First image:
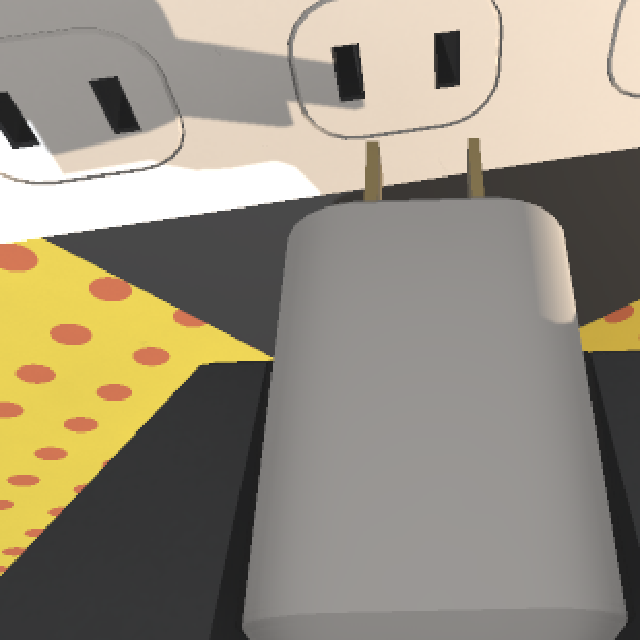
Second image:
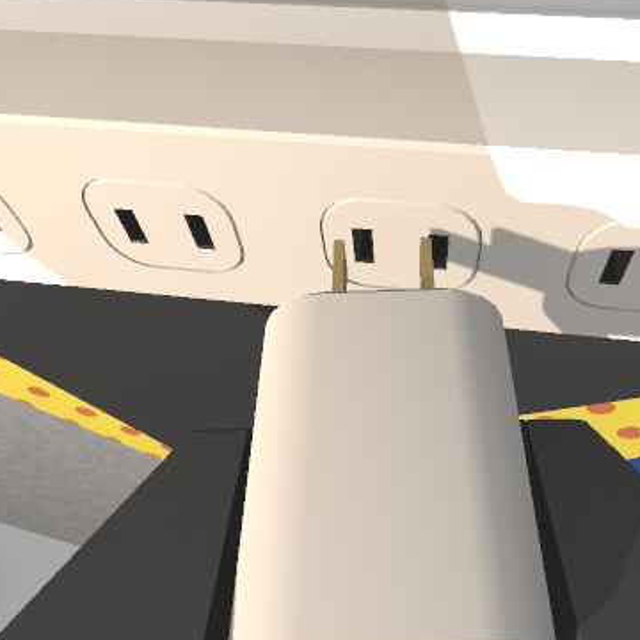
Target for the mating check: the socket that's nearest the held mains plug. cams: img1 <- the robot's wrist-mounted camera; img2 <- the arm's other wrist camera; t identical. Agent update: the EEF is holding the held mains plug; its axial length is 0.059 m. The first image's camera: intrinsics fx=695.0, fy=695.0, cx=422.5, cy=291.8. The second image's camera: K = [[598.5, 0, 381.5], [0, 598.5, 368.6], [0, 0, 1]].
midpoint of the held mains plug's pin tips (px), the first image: (423, 155)
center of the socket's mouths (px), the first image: (398, 67)
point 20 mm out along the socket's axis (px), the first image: (426, 174)
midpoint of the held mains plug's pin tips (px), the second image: (382, 252)
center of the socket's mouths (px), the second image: (400, 249)
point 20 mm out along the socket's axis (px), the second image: (383, 346)
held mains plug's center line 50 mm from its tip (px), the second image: (390, 594)
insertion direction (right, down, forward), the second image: [0.14, -0.84, 0.52]
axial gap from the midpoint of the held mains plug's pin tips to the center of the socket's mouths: 8.3 mm
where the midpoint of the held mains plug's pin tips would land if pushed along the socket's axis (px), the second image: (390, 213)
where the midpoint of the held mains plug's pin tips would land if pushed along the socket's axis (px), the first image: (413, 115)

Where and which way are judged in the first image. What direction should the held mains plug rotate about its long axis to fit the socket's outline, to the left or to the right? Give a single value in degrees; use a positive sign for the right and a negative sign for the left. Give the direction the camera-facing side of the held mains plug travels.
0

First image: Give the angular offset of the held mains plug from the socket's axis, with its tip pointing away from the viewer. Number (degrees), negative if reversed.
-1

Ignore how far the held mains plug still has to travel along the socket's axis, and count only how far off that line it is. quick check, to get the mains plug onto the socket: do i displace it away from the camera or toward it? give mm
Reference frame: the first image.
toward the camera, 8.1 mm

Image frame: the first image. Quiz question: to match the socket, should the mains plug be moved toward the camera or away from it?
Toward it

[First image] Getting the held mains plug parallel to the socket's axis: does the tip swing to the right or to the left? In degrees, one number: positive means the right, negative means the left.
-10

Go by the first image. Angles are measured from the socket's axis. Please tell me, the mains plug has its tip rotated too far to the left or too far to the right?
Too far to the right.
